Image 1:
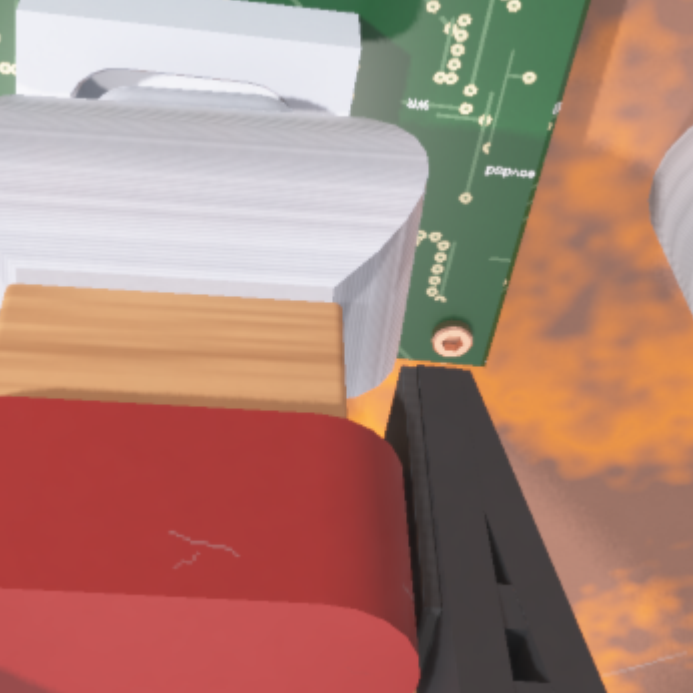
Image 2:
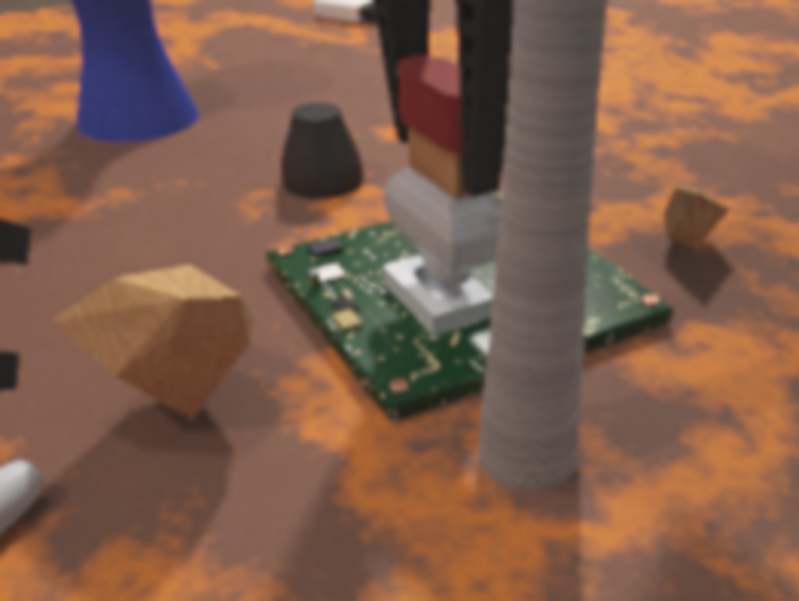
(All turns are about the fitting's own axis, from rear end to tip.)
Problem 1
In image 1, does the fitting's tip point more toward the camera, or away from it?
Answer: Away
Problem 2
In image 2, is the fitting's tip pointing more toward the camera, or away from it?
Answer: Away
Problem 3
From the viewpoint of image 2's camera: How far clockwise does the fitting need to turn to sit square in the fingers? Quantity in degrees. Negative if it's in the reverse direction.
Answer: +3
